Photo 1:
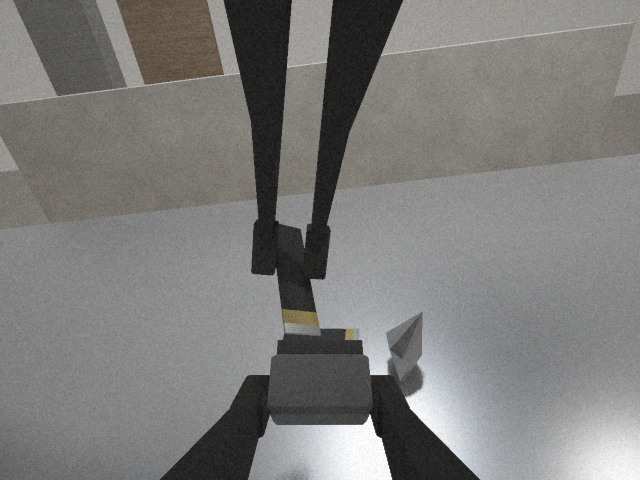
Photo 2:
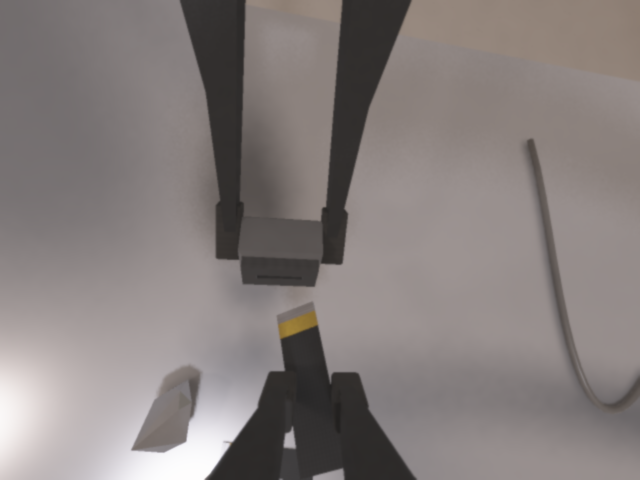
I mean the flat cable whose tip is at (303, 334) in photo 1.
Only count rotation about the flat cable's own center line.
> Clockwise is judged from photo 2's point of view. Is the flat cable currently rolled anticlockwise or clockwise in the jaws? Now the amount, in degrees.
anticlockwise, 26 degrees
